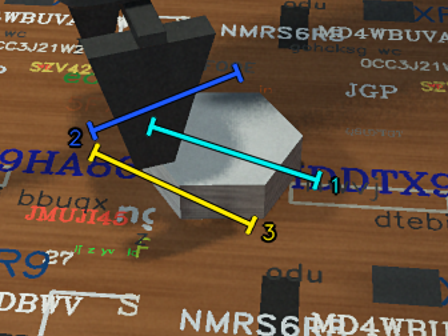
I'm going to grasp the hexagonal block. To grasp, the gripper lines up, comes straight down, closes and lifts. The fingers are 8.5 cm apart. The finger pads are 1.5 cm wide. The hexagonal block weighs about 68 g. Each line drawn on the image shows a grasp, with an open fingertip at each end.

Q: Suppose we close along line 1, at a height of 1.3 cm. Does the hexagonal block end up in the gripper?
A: Yes.
